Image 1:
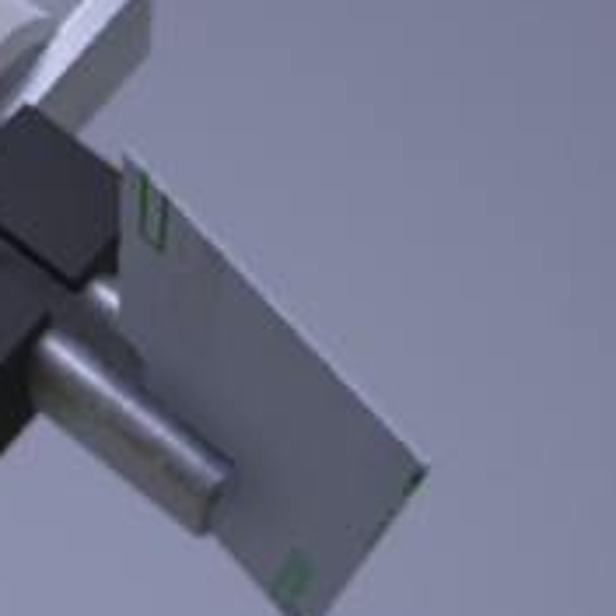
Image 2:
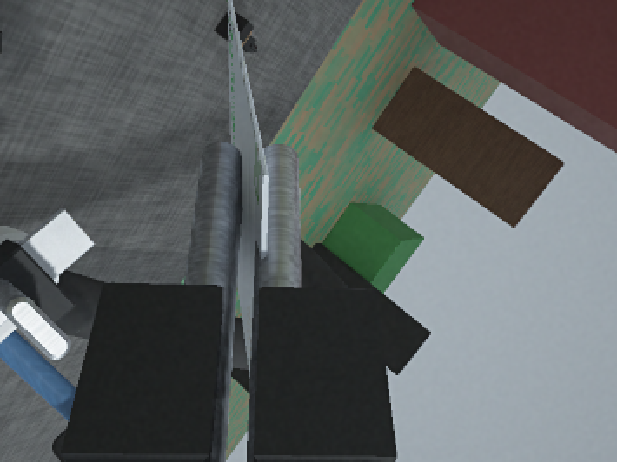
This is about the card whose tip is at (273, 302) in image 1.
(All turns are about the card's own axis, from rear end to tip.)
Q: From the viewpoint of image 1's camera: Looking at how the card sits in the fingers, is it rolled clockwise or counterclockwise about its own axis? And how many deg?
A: Clockwise, 9.2°
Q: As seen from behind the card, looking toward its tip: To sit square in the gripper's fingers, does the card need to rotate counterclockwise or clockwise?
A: Clockwise
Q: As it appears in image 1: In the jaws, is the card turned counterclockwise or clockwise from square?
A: Clockwise
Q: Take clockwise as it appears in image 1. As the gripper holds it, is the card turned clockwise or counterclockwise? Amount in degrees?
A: Clockwise, 9.2°
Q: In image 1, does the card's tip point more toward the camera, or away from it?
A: Toward
